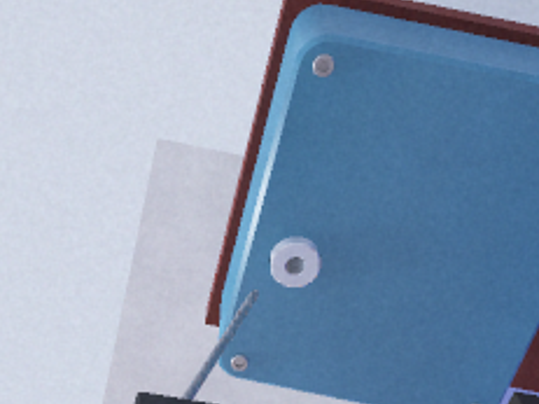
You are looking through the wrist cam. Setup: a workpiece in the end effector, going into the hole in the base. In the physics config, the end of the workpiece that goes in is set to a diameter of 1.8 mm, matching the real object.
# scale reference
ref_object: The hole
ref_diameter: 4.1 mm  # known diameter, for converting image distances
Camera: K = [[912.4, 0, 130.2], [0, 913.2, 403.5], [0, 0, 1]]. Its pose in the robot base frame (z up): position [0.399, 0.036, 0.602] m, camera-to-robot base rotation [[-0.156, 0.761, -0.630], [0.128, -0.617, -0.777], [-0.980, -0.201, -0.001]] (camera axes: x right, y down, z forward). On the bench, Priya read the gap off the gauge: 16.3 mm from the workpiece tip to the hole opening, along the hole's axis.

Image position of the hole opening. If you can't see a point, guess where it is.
(295, 266)

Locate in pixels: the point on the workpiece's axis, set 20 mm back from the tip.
(229, 333)

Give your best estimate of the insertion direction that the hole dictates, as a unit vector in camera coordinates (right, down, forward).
[0.12, -0.57, 0.81]

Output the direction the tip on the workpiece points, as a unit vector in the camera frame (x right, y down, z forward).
[0.37, -0.49, 0.79]

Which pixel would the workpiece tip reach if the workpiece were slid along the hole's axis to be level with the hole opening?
(258, 253)

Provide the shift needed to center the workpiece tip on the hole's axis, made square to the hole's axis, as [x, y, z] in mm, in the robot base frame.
[0.3, -1.0, -8.4]

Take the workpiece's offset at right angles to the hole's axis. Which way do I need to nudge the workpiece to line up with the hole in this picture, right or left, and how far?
Right, 7.8 mm

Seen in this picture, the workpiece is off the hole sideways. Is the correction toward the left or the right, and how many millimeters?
Toward the right, 7.8 mm

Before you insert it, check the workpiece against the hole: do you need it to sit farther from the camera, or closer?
Farther

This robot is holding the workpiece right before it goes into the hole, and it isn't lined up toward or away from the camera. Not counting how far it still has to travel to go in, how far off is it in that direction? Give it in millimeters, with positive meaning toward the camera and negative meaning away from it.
+3.4 mm

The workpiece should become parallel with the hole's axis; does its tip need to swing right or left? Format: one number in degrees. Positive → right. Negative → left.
-14

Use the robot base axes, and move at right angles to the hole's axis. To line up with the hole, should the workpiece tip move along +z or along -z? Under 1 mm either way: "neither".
-z

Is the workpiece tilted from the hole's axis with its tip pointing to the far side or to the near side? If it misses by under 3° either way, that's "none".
far side

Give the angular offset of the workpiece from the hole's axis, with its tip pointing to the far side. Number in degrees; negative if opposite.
5

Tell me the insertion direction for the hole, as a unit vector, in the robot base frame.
[-0.96, -0.27, 0.00]
